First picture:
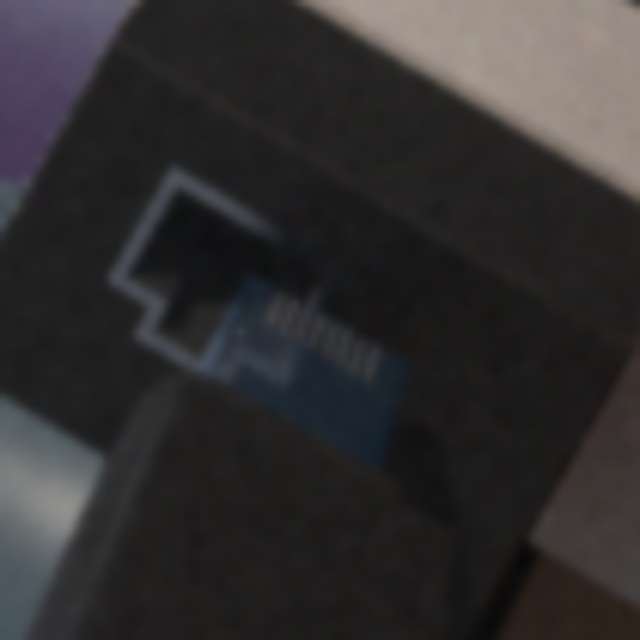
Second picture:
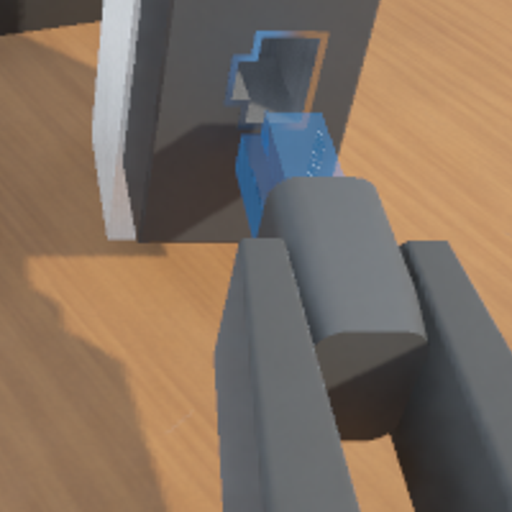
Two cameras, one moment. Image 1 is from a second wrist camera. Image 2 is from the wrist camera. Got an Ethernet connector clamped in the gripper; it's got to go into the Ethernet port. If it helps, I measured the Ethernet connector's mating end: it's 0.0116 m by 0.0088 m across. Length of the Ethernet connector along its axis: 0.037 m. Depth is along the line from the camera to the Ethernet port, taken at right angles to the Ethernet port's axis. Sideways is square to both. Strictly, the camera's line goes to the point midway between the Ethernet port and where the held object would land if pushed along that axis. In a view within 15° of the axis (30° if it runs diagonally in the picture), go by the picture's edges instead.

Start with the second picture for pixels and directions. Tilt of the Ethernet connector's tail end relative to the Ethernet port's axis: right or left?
left
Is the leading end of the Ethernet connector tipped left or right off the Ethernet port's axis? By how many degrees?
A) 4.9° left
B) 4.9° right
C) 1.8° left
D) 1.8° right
D
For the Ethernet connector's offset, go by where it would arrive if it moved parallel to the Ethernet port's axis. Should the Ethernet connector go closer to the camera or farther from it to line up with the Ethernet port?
Closer
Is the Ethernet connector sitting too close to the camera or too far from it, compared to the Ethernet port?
Too far
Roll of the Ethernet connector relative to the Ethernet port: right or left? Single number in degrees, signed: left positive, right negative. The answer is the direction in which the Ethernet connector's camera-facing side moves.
0.0
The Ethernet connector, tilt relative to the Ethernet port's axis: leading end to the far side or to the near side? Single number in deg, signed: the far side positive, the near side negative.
-1.2
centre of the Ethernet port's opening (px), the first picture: (229, 276)
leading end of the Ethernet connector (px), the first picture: (304, 361)
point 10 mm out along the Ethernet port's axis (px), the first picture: (189, 358)
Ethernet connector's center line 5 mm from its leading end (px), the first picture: (288, 407)
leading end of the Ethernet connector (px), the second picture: (283, 150)
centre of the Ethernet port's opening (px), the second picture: (282, 81)
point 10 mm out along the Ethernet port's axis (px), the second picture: (301, 130)
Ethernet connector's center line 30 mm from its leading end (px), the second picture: (340, 336)
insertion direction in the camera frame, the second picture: [-0.07, -0.66, 0.74]
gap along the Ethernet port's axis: 4.7 mm
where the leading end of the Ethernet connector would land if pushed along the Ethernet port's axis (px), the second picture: (275, 128)
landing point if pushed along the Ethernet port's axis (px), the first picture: (320, 322)
